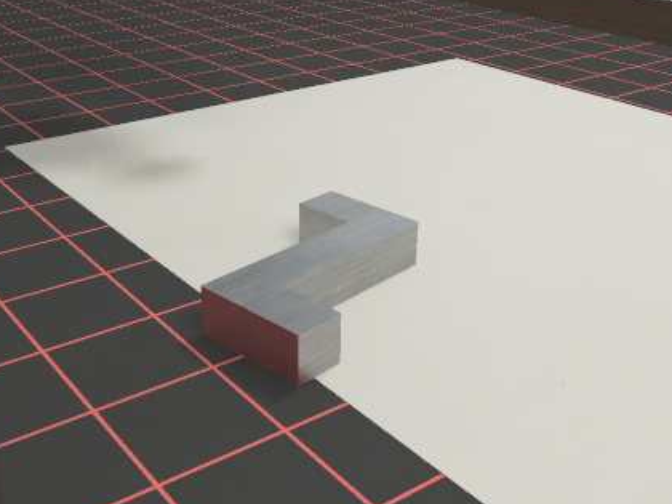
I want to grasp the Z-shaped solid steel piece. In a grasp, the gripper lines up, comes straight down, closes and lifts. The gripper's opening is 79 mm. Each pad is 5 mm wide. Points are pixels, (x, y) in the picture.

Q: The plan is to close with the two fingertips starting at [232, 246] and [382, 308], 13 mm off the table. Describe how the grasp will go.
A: It's held firmly, and lifts cleanly.
